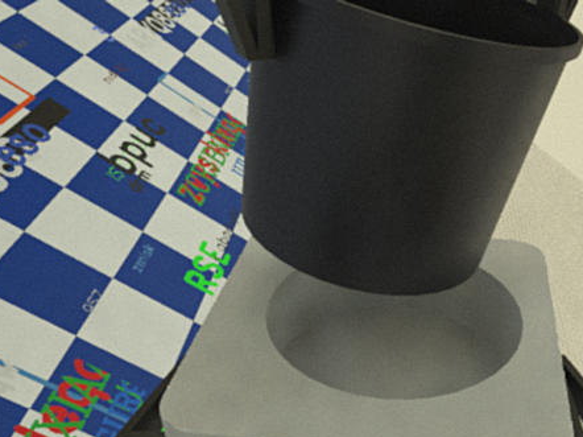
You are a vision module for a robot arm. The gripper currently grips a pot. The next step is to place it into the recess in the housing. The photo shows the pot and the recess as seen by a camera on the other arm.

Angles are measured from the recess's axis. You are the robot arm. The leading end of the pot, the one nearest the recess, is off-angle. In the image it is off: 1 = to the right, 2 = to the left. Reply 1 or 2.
2
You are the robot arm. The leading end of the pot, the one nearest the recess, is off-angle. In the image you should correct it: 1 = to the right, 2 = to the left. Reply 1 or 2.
1
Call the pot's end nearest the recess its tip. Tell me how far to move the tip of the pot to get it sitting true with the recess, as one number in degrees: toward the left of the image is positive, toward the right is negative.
-11°
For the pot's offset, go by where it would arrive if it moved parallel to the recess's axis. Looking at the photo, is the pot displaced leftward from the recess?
Yes
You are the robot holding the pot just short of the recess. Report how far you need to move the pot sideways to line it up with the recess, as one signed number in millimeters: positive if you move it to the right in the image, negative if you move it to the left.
+6.9 mm
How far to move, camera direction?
9.2 mm toward the camera.
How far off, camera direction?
9.2 mm too far from the camera.
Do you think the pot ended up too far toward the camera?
No
